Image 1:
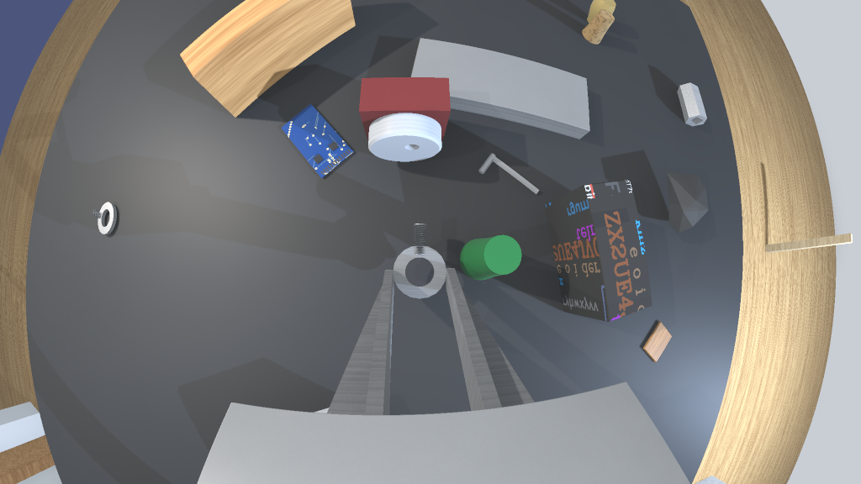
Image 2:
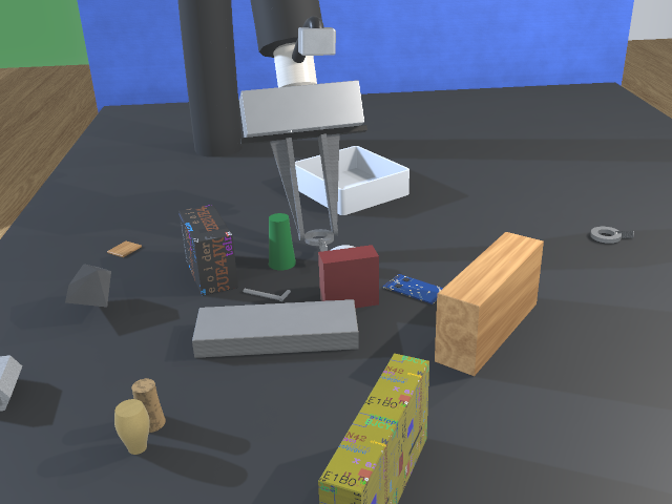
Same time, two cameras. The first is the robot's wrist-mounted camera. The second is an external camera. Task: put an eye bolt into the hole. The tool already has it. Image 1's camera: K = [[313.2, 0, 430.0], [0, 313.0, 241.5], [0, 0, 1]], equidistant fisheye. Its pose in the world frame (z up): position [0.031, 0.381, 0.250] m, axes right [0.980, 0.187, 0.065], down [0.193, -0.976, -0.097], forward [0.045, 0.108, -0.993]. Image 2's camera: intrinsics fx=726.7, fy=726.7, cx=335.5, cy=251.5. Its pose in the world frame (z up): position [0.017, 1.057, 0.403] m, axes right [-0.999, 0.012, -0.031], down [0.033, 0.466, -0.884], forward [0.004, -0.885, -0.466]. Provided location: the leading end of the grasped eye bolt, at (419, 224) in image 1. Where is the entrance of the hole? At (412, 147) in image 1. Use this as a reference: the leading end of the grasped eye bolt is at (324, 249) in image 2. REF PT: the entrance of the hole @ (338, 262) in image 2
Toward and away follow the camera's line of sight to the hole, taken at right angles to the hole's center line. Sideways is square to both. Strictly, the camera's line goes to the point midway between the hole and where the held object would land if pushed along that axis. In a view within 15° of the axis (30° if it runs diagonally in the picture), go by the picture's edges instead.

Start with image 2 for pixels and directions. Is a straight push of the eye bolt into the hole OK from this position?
Not yet. Shift the eye bolt 7.0 mm right and 6.1 mm toward the camera. Then guide it straight in.
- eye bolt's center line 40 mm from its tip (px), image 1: (419, 291)
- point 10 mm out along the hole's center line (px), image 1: (412, 162)
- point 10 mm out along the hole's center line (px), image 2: (335, 257)
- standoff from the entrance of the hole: 45.9 mm
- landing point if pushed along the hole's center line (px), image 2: (333, 270)
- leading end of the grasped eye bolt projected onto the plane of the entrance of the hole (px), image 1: (419, 152)
